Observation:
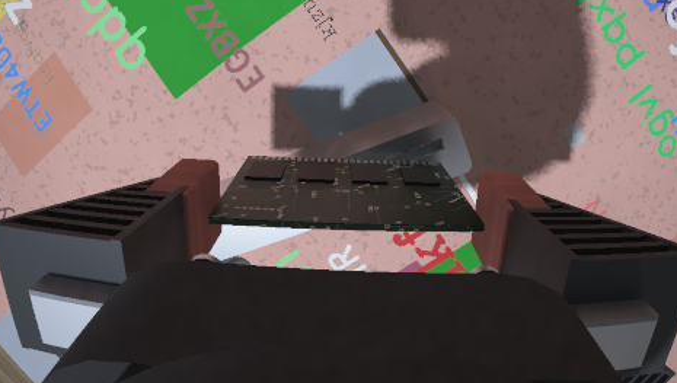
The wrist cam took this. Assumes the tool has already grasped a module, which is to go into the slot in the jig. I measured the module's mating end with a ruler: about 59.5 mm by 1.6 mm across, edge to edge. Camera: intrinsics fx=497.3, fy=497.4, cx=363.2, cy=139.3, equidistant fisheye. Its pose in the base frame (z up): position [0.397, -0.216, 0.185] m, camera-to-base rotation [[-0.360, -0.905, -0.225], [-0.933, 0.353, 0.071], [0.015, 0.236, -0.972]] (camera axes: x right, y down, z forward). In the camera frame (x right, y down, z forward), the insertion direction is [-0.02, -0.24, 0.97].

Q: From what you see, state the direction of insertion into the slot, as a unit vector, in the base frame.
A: [0.00, 0.00, -1.00]
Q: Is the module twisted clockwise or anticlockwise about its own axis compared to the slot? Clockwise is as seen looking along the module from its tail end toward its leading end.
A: Clockwise
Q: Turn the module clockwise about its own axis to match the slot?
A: No
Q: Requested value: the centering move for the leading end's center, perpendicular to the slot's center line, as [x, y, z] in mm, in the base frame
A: [-6.6, 0.1, 0.0]
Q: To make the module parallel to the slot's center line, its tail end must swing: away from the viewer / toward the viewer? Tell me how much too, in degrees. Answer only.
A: Away, 1°
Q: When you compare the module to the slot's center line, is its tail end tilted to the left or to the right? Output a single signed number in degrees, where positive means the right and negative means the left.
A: 2
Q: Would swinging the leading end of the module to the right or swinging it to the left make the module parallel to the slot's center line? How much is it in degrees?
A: Right, 2°
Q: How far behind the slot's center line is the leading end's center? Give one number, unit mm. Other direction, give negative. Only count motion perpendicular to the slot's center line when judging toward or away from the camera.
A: -6.0
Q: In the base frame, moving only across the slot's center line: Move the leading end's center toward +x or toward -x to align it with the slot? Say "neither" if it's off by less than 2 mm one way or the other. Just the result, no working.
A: -x
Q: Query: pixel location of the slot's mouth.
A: (352, 177)
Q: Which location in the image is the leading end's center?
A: (344, 161)
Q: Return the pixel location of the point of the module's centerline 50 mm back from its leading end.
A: (347, 224)
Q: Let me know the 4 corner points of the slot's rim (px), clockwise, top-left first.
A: (263, 205), (441, 139), (444, 148), (267, 213)
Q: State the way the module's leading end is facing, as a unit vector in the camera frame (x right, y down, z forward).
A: [-0.05, -0.23, 0.97]
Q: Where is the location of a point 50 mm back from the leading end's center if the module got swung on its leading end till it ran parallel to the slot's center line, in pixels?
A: (339, 226)
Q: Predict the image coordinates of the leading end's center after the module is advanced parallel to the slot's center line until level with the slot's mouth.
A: (344, 158)
